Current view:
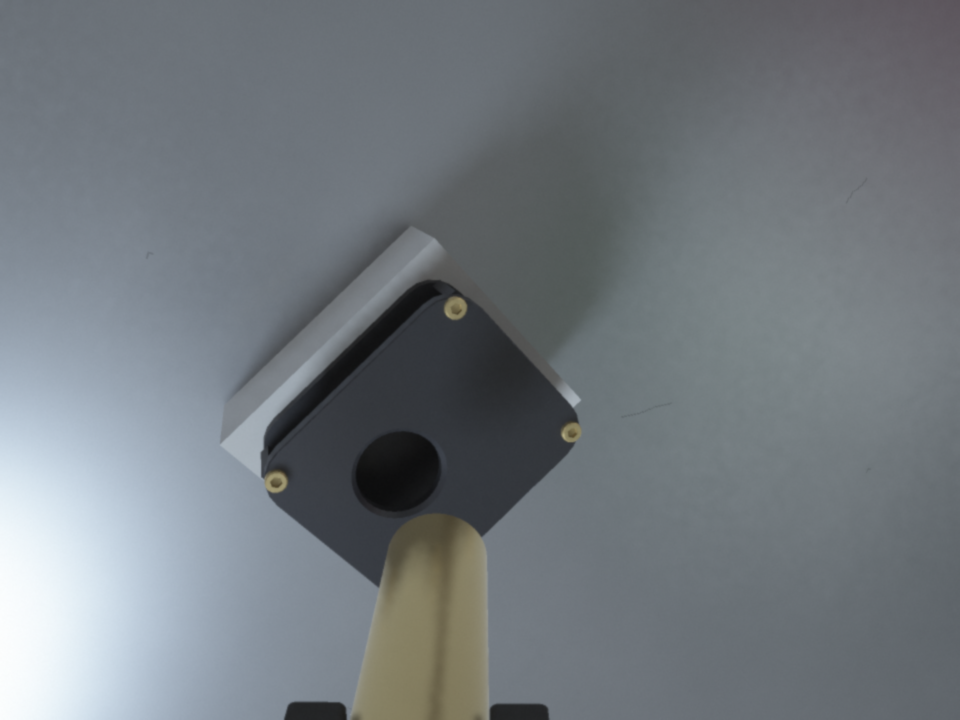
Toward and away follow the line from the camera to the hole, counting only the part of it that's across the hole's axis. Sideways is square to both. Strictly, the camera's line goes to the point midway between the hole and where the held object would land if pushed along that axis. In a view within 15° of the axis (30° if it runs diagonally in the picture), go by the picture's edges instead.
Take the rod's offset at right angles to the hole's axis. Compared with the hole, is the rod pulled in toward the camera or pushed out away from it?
Pushed out

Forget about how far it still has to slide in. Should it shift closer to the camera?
Yes

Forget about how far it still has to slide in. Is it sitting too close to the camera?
No

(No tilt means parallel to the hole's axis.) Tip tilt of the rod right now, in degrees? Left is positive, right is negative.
-15°

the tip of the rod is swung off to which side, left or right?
right

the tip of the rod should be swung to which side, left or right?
left
